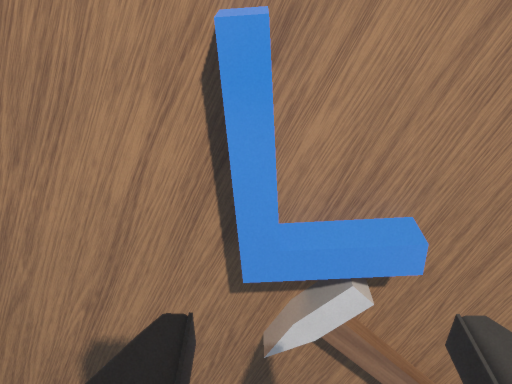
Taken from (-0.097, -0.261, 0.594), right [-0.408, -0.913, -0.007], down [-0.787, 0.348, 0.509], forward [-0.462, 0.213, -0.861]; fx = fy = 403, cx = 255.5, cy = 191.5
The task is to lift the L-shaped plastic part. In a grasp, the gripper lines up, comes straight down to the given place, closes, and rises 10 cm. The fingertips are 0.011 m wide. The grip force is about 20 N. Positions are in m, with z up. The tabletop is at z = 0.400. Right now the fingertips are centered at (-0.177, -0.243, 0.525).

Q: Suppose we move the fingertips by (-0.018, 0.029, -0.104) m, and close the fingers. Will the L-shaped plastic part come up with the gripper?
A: Yes

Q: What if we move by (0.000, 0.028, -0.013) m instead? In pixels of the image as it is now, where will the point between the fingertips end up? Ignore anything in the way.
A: (224, 319)

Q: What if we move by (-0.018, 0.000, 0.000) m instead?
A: (343, 370)

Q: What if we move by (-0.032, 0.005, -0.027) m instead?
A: (328, 329)

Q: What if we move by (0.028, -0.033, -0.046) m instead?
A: (376, 117)

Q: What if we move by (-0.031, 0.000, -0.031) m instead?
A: (339, 315)

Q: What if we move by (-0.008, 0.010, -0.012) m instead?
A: (292, 321)

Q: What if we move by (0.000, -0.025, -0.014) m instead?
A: (403, 262)
